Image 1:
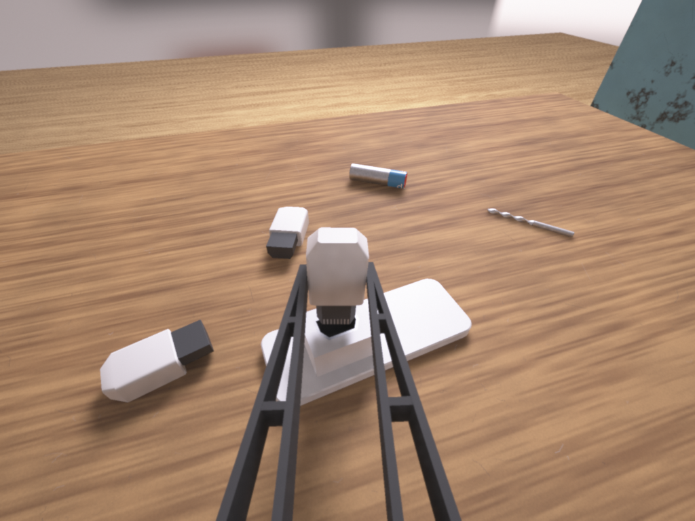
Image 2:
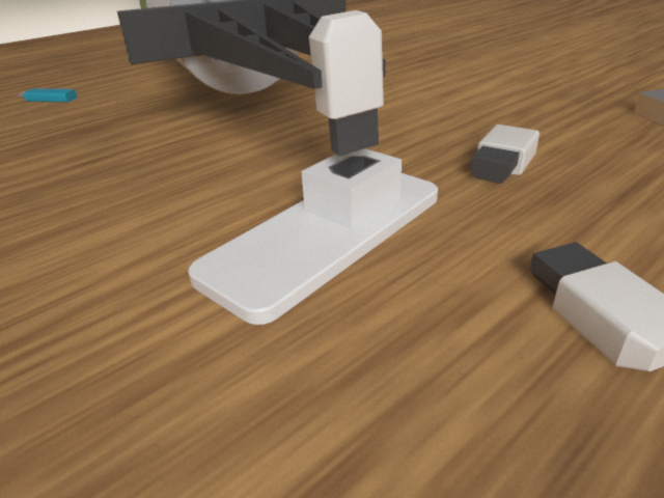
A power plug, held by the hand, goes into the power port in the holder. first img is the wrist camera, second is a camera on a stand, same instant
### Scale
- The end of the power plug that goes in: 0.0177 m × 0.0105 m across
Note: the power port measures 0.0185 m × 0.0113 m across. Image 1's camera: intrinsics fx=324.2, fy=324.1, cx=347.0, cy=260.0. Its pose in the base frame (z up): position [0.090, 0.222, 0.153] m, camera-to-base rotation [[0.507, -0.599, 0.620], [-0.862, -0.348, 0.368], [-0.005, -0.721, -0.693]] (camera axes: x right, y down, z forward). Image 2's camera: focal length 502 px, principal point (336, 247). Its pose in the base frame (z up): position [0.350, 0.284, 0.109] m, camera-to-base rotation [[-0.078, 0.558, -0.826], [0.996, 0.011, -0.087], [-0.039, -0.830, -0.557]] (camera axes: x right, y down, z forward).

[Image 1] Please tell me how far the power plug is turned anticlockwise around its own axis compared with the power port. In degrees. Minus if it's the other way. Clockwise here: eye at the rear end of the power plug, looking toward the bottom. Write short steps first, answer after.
Across its bottom, its midline runs from (316, 314) to (355, 314)
Matched to the power port, that would run from (317, 320) to (353, 309)
So it's rolled about 22° clockwise
So: -22
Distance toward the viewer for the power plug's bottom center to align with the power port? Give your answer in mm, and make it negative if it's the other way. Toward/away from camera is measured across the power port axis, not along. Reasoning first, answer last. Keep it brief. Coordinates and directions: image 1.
Image 1: bottom at (336, 314), power port at (337, 323)
Image 2: bottom at (352, 146), power port at (352, 165)
Let g be the gap along the axis, d the offset away from image 1's camera, and s the offset to the right in image 1
s ≈ -0.6 mm
In image 1 it looks 4.0 mm out along the axis: 0.58 g + 0.82 d = 4.0
In image 2 it looks 7.4 mm out along the axis: 0.91 g - 0.36 d - 0.21 s = 7.4
Solving: g = 7.8 mm, d = -0.6 mm
So: -0.6
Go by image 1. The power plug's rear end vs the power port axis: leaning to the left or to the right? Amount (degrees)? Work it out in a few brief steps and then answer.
Bottom at (336, 314)
30 mm back along its center line: (337, 269)
If it were straight, that would be at (333, 269)
The difference has a component of 3.2 px to the right
At about 2.53 px/mm, that's 3.2 / 2.53 = 1.3 mm
Its rear end leans asin(1.3 / 30) = 2° that way, so its bottom points to the left
So: right, 2°
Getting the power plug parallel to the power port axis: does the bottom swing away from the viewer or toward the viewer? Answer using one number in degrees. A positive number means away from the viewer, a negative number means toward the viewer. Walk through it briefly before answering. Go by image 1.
Bottom at (336, 314)
30 mm back along its center line: (337, 269)
If it were straight, that would be at (333, 269)
The difference has a component of 0.4 px toward the viewer
At about 1.8 px/mm, that's 0.4 / 1.8 = 0.2 mm
Its rear end leans asin(0.2 / 30) = 0° that way
So: 0
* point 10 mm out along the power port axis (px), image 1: (337, 310)
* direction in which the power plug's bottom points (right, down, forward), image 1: [-0.04, 0.72, 0.70]
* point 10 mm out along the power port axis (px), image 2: (351, 141)
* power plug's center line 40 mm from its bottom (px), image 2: (345, 38)
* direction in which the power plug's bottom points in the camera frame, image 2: [0.08, 0.82, 0.57]
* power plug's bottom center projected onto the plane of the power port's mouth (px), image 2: (352, 164)
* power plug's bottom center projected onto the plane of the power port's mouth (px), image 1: (336, 324)
